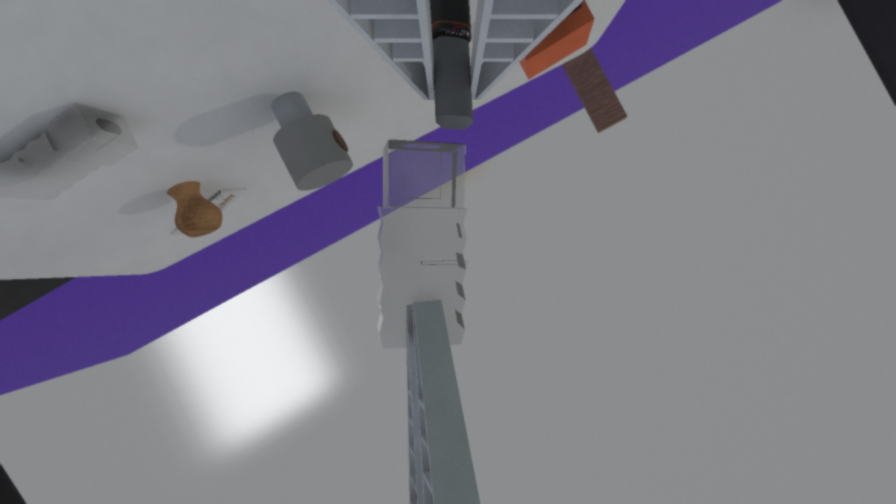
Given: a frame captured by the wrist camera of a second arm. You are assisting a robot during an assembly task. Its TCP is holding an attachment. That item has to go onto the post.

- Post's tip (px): (454, 126)
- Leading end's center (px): (422, 146)
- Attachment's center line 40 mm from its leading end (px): (421, 277)
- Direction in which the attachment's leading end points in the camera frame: [0.02, -1.00, -0.09]
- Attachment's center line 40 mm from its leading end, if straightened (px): (426, 278)
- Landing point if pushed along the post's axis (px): (422, 138)
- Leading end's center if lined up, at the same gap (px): (455, 134)
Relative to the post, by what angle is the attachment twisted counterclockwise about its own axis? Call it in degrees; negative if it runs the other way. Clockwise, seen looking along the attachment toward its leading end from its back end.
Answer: 0
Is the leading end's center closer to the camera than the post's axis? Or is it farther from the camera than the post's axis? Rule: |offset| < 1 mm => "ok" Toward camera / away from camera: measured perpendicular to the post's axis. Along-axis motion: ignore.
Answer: Farther
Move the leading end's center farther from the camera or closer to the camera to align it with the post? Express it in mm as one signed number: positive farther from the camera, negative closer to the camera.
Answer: -7.3
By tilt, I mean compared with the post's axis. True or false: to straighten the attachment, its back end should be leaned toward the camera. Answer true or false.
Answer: true
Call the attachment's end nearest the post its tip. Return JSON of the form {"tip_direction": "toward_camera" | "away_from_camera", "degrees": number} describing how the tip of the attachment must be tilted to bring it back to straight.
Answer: {"tip_direction": "away_from_camera", "degrees": 15}
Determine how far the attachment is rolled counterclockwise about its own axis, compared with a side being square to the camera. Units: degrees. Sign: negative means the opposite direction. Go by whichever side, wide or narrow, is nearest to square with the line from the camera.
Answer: -10
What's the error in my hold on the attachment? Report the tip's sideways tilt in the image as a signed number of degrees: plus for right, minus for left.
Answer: 3°
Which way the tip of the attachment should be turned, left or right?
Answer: It should be turned to the left.
